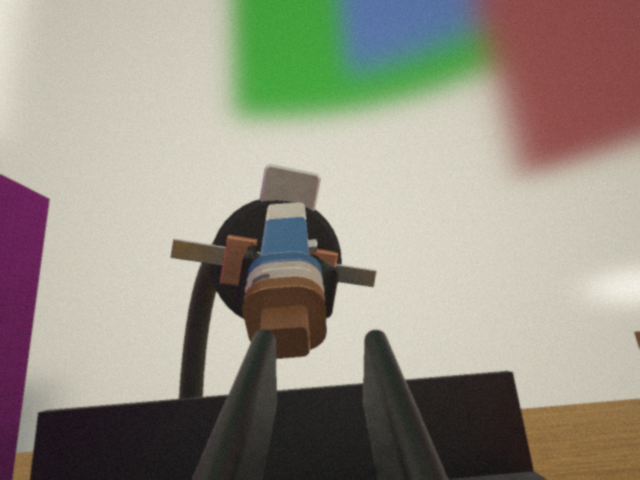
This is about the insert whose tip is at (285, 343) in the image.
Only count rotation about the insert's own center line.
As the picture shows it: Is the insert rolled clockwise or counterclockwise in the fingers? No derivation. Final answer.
counterclockwise
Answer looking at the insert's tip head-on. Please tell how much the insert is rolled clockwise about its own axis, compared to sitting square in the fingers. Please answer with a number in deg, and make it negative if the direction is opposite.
-16
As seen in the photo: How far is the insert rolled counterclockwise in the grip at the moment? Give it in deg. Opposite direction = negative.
16
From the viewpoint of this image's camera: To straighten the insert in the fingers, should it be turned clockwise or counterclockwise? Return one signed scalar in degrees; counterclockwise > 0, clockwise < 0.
-16
